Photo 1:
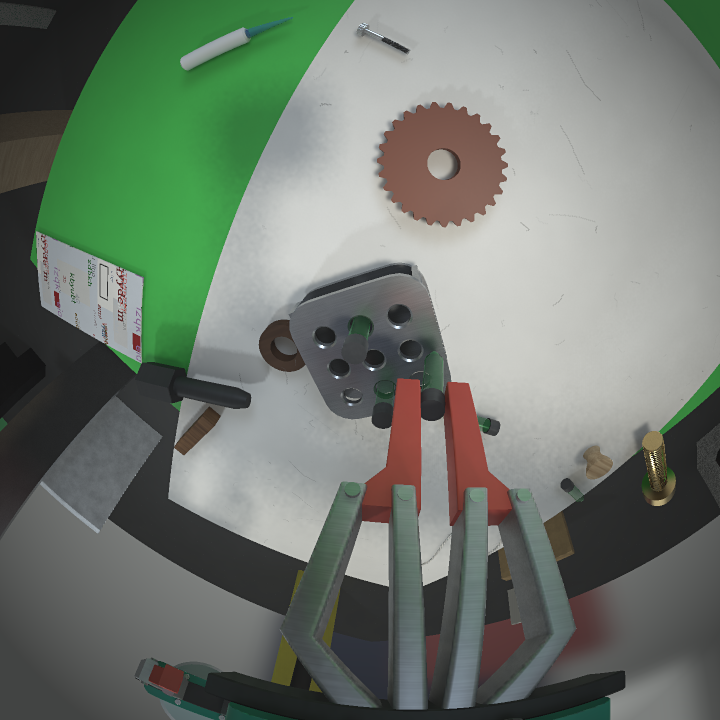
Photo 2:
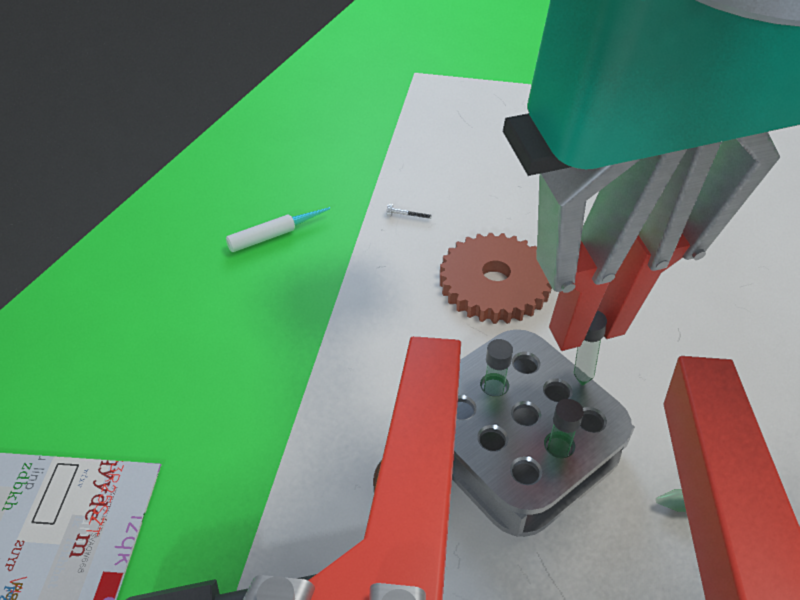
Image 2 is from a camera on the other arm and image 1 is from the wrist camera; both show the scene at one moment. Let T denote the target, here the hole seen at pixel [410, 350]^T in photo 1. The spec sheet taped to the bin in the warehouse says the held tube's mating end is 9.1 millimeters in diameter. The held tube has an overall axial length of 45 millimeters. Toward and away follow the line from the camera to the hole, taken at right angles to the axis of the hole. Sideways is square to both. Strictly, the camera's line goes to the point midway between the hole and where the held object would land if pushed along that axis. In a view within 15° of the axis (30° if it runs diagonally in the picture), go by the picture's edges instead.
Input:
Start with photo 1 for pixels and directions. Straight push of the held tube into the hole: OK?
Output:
No. Swing the held tube's rear end 6 deg right, pivoting on its tip. Shift the held tube 11.8 mm left and 2.4 mm toward the camera. Then guide it straight in.
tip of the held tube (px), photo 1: (434,352)
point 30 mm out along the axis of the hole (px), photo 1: (411,386)
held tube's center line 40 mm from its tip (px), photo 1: (431,402)
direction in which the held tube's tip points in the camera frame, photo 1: [0.21, -0.52, 0.83]
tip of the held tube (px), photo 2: (582,383)
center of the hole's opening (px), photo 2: (557,390)
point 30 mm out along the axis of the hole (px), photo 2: (568,347)
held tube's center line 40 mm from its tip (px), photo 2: (591,327)
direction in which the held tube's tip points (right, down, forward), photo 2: [0.10, 0.65, 0.76]
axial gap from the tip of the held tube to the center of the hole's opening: 0.3 mm
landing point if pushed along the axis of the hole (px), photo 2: (582,383)
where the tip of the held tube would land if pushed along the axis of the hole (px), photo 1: (434,352)
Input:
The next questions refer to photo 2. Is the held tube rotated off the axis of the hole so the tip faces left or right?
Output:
right
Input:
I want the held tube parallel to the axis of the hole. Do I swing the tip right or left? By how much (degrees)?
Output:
left, 4 deg
